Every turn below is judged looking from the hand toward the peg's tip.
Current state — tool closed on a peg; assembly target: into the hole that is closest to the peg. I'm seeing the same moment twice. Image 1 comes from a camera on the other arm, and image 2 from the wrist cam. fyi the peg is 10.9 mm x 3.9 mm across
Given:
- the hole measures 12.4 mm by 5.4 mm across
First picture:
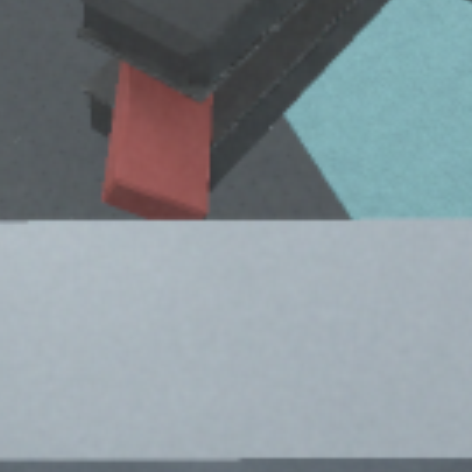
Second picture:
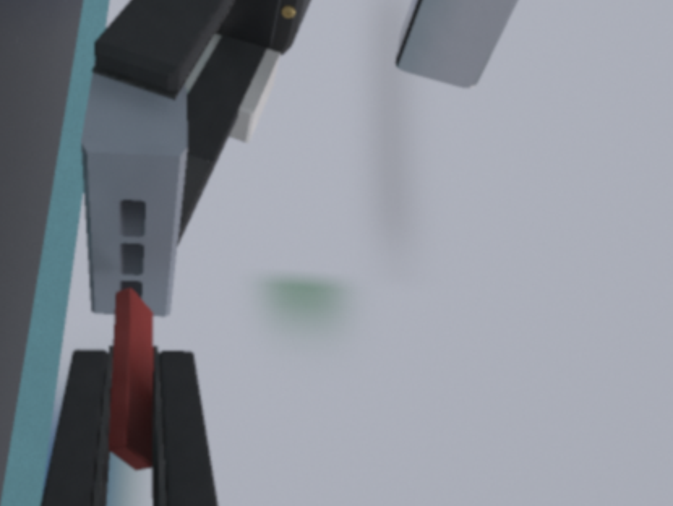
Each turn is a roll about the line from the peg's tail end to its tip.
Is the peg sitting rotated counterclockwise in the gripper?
Yes
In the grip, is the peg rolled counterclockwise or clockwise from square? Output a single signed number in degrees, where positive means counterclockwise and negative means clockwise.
27
